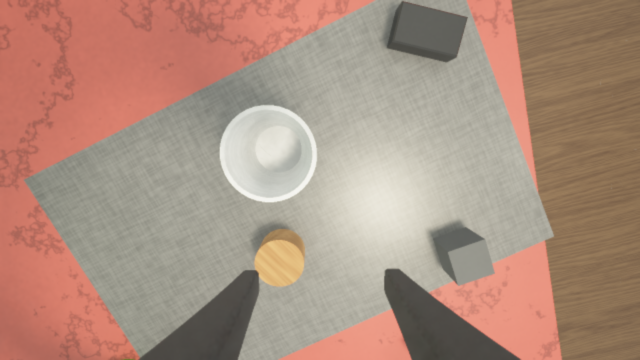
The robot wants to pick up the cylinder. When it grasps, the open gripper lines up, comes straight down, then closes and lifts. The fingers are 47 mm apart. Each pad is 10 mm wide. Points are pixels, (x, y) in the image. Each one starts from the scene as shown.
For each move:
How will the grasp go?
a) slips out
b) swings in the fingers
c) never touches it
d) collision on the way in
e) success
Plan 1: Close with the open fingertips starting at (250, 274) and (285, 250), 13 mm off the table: d
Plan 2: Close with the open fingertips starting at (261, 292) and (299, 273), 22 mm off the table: d
